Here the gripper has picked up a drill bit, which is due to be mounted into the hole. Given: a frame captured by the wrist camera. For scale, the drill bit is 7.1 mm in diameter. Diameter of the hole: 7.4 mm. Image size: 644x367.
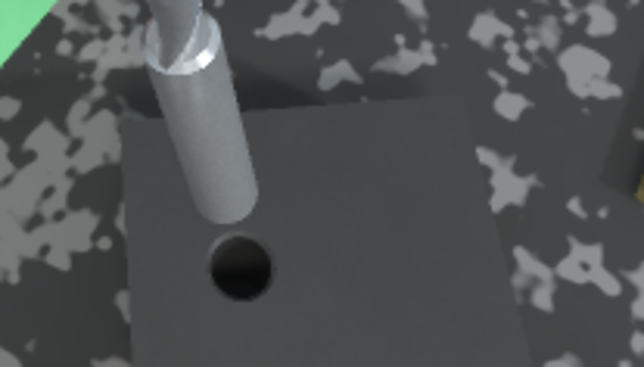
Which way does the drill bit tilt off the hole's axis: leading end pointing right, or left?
right
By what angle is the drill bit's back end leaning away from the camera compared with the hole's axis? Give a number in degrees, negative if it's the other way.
2.9
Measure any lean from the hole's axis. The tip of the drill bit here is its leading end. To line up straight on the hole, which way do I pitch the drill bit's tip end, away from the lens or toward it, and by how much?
Away from the lens, 2.9°
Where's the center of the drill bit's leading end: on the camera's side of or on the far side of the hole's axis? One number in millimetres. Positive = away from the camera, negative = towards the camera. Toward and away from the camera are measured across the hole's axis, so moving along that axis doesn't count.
1.9
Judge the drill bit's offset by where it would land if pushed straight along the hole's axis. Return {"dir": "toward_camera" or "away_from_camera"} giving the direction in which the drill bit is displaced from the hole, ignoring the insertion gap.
{"dir": "away_from_camera"}
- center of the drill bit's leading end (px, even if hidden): (225, 194)
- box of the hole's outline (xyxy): [209, 235, 271, 297]
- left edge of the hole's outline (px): (209, 263)
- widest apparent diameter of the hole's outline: 63 px
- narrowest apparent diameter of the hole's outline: 60 px
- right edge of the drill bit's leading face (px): (251, 194)
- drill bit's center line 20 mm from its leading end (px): (199, 107)
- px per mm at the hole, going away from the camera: 8.4
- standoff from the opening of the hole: 18.2 mm
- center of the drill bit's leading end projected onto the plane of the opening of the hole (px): (225, 249)
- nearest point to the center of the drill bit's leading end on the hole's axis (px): (242, 212)
